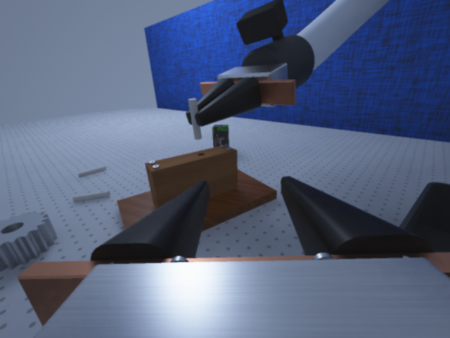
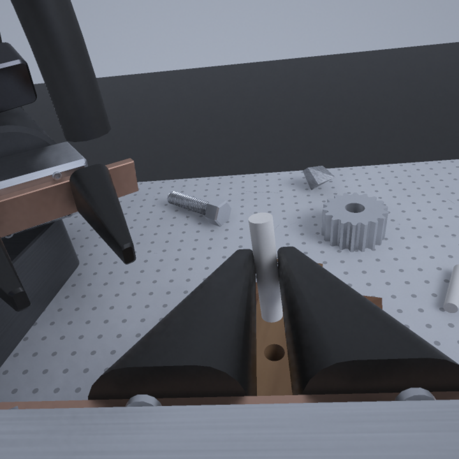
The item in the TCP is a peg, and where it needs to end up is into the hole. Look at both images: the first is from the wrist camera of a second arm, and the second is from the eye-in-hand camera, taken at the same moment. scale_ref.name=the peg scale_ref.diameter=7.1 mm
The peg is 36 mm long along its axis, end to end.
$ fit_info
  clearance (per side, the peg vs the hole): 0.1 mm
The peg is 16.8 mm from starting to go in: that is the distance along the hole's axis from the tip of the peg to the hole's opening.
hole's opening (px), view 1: (201, 154)
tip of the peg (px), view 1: (198, 138)
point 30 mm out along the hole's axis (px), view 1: (198, 124)
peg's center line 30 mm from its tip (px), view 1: (193, 106)
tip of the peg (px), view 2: (272, 315)
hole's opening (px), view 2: (274, 352)
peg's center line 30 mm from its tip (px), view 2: (262, 236)
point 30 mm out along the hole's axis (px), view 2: (270, 289)
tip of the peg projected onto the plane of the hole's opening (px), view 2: (274, 348)
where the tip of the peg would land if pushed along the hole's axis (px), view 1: (199, 154)
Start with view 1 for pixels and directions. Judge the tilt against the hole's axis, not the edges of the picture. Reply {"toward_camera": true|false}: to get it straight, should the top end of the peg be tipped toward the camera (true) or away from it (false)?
{"toward_camera": false}
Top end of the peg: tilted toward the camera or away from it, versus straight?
Toward
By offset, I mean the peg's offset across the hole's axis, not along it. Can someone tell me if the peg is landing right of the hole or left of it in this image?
It's landing left of it.
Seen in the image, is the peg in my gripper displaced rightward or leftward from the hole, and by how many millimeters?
Leftward, 1.4 mm
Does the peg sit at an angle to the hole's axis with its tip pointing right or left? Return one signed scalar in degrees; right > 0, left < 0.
3
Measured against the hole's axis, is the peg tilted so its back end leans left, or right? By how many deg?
left, 3 degrees
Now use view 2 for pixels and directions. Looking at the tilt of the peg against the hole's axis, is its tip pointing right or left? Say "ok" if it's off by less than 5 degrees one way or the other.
ok
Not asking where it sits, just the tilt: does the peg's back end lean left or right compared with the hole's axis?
left
